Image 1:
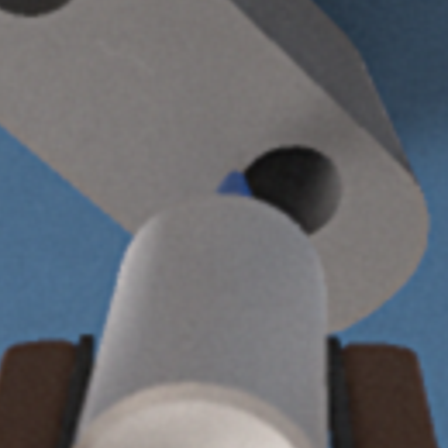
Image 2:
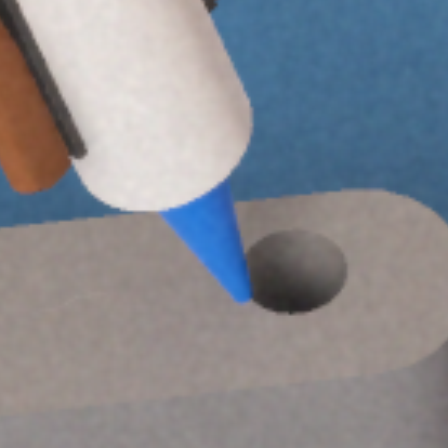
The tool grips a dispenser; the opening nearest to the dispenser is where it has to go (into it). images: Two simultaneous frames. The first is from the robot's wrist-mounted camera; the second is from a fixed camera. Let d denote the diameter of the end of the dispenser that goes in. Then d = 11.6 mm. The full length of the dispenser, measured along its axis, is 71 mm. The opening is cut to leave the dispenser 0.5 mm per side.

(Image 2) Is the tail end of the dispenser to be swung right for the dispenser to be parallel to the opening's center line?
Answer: Yes

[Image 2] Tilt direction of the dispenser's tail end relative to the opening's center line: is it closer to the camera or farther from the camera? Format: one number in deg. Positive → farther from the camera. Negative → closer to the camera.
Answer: -2

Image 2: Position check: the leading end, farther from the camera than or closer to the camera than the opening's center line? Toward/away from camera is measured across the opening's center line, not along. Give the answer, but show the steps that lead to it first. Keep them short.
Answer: Image 2: leading end at (243, 295), opening at (293, 271)
Image 1: leading end at (234, 180), opening at (288, 194)
Let g be the gap along the axis, d the offset away from image 2's camera, and s the offset to the right in image 2
s ≈ -6.0 mm
In image 2 it looks -2.3 mm out along the axis: 0.62 g + 0.78 d + 0.01 s = -2.3
In image 1 it looks -3.4 mm out along the axis: 0.51 g - 0.36 d + 0.78 s = -3.4
Solving: g = 0.3 mm, d = -3.1 mm
Answer: Closer
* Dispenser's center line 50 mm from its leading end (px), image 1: (210, 380)
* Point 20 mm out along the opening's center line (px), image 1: (318, 287)
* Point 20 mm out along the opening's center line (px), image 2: (285, 159)
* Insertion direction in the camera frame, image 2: [0.02, 0.64, 0.77]
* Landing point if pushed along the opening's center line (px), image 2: (243, 296)
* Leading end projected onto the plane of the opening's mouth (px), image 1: (234, 179)
